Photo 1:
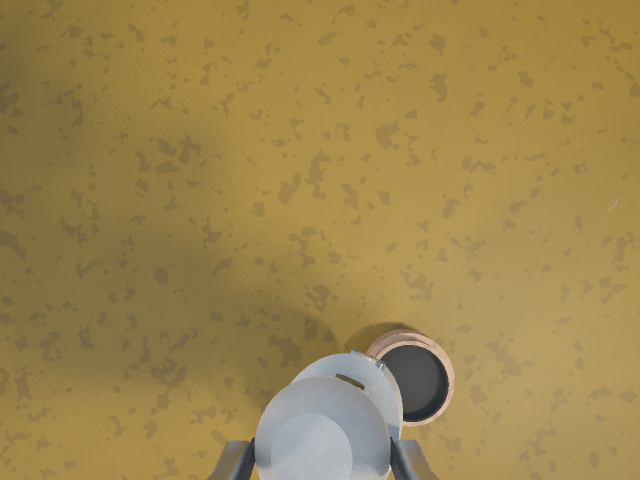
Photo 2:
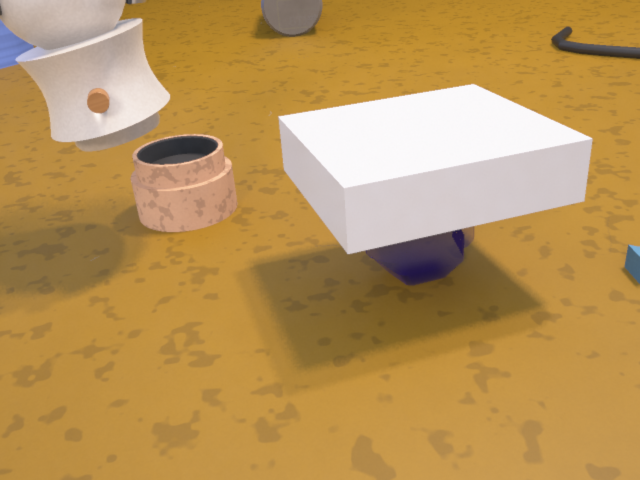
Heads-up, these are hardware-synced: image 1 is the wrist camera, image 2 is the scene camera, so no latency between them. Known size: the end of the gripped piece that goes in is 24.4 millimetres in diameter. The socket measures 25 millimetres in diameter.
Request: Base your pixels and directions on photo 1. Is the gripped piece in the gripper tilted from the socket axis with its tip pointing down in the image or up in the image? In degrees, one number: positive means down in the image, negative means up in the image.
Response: +7

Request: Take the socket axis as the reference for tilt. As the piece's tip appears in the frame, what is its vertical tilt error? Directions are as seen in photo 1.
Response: Tip tilted down

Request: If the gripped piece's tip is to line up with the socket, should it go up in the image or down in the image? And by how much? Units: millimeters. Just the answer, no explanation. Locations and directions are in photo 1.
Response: Up, 10 mm

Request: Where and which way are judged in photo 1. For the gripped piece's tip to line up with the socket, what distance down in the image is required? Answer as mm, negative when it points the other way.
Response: -10

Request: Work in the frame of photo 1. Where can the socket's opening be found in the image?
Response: (410, 383)

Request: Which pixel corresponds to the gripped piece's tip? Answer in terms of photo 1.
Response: (347, 422)

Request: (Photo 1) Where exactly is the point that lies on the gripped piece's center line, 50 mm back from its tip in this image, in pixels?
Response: (312, 455)

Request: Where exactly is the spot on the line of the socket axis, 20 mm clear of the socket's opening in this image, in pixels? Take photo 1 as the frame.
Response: (417, 396)

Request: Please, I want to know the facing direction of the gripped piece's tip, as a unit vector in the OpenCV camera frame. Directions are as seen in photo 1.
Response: [0.21, 0.21, 0.96]

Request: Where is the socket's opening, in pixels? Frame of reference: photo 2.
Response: (177, 149)

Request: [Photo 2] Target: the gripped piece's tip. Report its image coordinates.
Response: (120, 134)

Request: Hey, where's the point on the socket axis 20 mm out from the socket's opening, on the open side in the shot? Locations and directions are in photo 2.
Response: (166, 88)

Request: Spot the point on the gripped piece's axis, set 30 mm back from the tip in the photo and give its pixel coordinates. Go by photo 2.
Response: (75, 28)

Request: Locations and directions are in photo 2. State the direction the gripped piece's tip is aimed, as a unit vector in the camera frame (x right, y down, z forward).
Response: [0.25, 0.86, 0.45]

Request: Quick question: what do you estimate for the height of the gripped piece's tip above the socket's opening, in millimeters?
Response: 13 mm

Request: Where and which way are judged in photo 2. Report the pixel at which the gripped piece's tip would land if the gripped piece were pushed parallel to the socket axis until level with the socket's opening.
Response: (129, 177)

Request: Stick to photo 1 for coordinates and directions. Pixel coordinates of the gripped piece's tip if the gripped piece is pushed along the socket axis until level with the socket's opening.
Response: (347, 411)
